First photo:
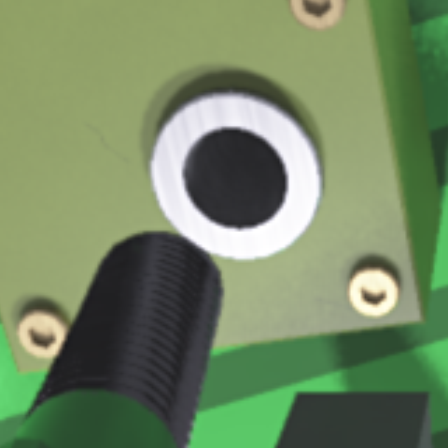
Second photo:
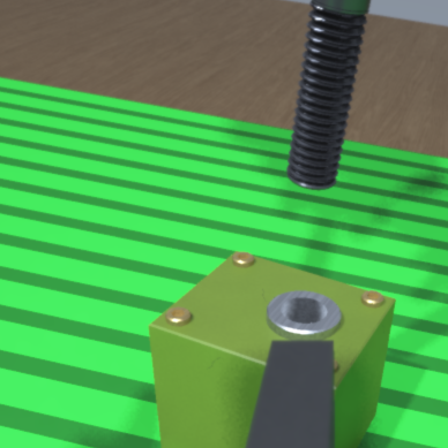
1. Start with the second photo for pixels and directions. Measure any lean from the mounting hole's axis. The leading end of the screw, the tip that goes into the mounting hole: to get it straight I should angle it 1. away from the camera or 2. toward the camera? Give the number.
2
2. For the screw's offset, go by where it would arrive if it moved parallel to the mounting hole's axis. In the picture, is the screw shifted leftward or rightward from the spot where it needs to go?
It's shifted leftward.
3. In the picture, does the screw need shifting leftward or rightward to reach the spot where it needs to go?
It needs shifting rightward.
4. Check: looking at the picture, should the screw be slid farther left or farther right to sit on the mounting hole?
Farther right
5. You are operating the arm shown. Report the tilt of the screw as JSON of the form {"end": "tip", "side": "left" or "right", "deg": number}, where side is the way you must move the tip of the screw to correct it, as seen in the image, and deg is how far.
{"end": "tip", "side": "right", "deg": 5}
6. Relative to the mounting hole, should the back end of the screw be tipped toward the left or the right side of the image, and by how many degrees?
Toward the left side, 5 degrees
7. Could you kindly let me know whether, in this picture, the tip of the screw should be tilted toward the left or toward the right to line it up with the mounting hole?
The tip should be tilted toward the right.
